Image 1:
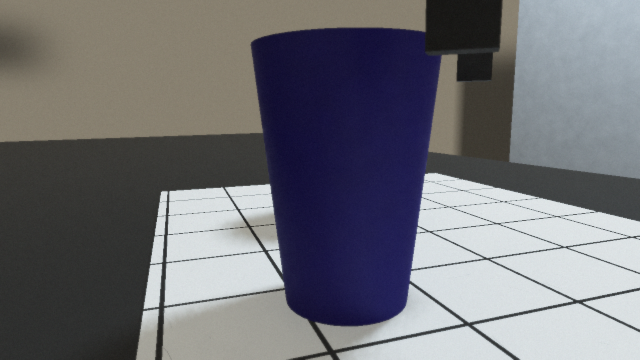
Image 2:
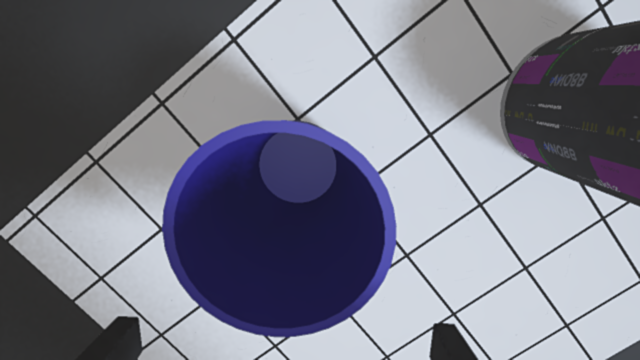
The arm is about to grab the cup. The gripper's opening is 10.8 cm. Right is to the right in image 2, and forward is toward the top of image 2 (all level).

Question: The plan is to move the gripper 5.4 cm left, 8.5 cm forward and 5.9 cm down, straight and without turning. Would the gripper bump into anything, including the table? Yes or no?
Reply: Yes

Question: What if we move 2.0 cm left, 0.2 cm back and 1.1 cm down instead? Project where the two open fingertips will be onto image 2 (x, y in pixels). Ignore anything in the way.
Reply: [106, 321] and [373, 326]

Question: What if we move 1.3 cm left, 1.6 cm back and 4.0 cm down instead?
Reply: [158, 307] and [378, 312]

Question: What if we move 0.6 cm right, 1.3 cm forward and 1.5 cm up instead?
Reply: [130, 331] and [465, 338]

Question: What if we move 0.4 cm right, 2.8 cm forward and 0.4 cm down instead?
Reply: [147, 260] and [444, 267]

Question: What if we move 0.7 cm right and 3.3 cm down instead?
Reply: [190, 286] and [425, 291]

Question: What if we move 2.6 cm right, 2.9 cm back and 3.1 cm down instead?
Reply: [234, 344] and [461, 349]

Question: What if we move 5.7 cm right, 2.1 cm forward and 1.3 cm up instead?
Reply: [290, 306] and [623, 313]
